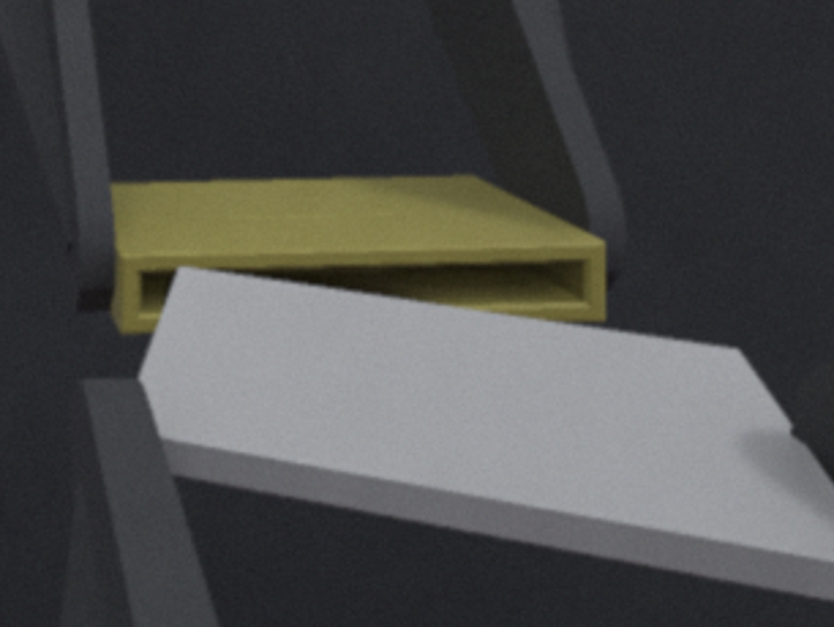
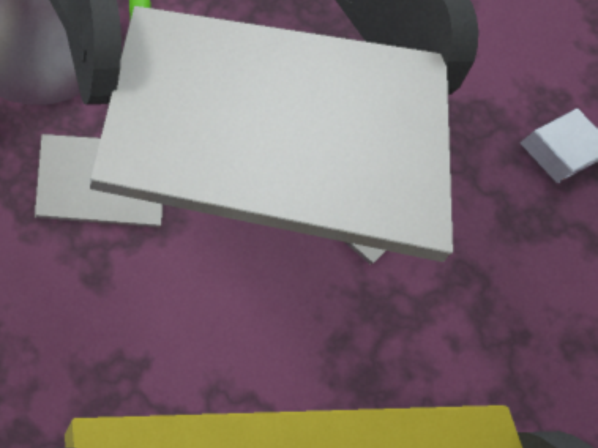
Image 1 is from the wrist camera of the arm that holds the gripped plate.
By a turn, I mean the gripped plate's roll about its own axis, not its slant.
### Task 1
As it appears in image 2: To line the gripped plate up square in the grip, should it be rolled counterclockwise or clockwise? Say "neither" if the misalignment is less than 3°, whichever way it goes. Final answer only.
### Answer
clockwise

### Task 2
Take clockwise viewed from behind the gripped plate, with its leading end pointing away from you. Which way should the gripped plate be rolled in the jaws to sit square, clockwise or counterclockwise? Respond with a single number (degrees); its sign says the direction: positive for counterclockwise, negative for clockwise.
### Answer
4

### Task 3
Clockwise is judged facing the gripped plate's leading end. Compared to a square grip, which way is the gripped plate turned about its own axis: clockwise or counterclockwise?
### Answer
counterclockwise

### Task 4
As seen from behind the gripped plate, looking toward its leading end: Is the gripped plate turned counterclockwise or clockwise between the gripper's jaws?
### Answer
clockwise
